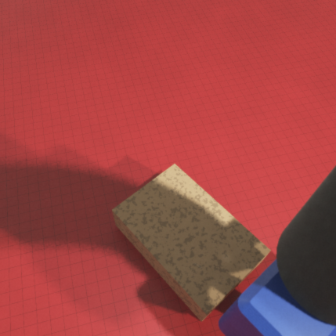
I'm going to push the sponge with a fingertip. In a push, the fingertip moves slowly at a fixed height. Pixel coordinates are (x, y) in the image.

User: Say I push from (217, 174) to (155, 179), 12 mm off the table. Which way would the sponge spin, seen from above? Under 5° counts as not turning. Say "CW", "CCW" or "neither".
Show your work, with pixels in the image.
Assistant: In the image, it goes mostly left.
The center of mass is at (187, 236).
The push's line passes above the center of mass.
Pushing left, above the center of mass, turns it counterclockwise.
Answer: CCW
